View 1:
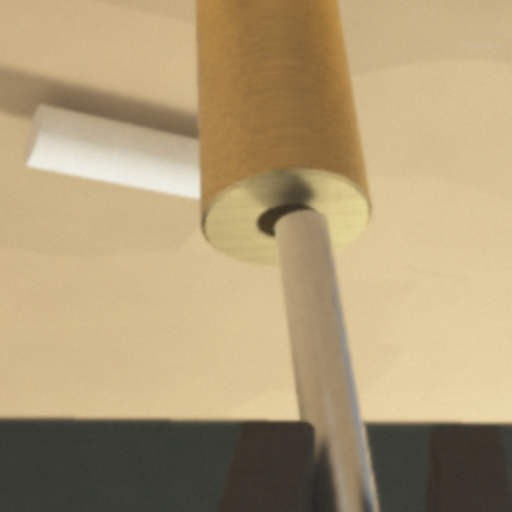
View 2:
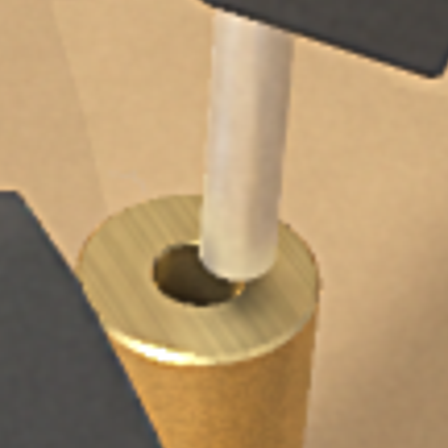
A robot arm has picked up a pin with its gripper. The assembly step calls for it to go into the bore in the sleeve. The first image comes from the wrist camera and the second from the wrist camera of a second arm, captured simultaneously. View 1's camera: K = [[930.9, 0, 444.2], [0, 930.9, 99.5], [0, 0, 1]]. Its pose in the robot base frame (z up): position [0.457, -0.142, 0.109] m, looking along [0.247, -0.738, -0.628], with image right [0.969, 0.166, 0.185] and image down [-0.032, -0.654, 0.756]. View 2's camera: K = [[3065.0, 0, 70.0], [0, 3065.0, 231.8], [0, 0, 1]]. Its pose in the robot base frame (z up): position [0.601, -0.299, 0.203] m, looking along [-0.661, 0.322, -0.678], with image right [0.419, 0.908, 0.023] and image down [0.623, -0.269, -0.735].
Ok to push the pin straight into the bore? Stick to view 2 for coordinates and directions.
Not yet. Tilt the pin's rear end 3 deg away from the camera, pivoting on its tip. Move the pin 3 mm left. Then push it straight in.
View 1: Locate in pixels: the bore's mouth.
(288, 222)
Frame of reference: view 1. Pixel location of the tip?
(301, 225)
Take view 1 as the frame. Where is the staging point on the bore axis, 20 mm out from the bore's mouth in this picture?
(306, 412)
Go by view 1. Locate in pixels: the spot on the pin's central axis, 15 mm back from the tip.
(323, 368)
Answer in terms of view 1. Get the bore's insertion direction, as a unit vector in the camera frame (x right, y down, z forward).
[-0.18, -0.76, 0.63]
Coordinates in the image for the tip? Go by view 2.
(237, 252)
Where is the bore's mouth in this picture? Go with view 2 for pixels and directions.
(198, 272)
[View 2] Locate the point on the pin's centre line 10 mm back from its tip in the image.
(245, 148)
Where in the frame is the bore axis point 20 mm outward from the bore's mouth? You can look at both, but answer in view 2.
(213, 51)
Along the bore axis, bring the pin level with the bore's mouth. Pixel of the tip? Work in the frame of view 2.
(236, 273)
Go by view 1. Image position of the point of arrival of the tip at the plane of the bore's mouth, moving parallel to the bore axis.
(300, 208)
